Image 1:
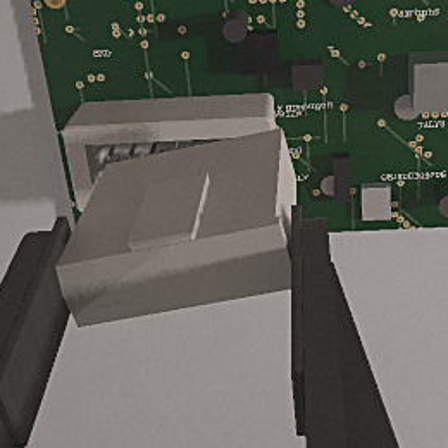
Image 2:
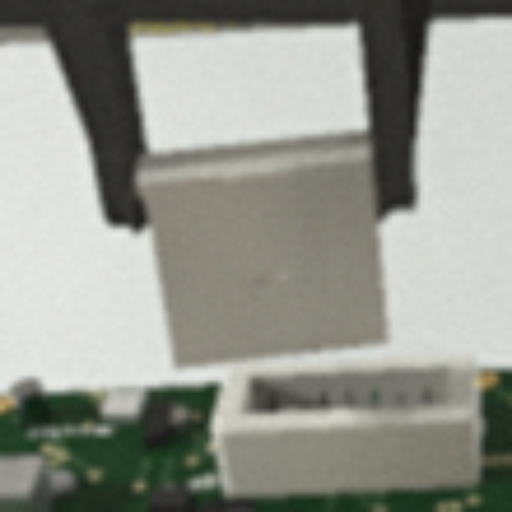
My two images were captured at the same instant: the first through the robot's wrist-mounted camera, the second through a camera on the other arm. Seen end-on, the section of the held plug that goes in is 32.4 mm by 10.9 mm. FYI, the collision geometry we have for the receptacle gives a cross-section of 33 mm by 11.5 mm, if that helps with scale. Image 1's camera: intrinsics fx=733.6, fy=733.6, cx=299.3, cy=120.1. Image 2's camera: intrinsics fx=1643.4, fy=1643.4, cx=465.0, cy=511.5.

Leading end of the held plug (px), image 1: [202, 171]
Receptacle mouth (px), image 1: [171, 167]
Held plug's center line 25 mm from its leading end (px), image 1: [179, 256]
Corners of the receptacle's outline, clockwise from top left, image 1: [84, 145], [252, 137], [256, 188], [93, 196]
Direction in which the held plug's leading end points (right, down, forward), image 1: [0.01, -0.45, 0.89]
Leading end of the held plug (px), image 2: [280, 341]
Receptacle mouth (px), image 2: [346, 389]
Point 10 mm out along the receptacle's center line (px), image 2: [338, 336]
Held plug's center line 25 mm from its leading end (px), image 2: [260, 187]
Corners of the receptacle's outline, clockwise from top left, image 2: [248, 375], [450, 365], [448, 404], [239, 415]
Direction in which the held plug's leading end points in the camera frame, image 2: [0.05, 0.83, 0.56]
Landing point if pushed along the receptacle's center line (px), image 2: [292, 410]
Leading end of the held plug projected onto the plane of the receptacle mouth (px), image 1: [209, 141]
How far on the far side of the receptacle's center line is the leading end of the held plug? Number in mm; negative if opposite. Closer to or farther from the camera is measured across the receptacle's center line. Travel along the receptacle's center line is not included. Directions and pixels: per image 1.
-8
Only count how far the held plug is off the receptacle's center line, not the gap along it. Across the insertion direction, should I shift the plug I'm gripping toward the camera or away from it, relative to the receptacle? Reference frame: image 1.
I should shift it away from the camera.
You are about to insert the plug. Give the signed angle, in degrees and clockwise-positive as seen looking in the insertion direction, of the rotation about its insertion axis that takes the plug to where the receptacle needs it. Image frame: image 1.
+10°
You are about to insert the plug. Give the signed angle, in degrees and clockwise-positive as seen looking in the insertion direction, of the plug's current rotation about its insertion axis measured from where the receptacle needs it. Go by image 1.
-10°
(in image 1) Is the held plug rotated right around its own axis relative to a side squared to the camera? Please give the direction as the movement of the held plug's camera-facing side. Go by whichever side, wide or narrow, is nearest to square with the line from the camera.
No
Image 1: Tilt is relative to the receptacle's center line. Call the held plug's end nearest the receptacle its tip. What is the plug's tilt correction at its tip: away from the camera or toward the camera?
The tip needs 3° away from the camera.
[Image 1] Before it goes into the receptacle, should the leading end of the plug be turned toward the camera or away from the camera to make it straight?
away
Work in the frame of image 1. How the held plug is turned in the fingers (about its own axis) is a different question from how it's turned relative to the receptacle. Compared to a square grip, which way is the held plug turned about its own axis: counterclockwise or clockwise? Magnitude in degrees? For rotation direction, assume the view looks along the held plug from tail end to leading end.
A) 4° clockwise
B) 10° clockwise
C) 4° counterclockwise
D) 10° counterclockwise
D
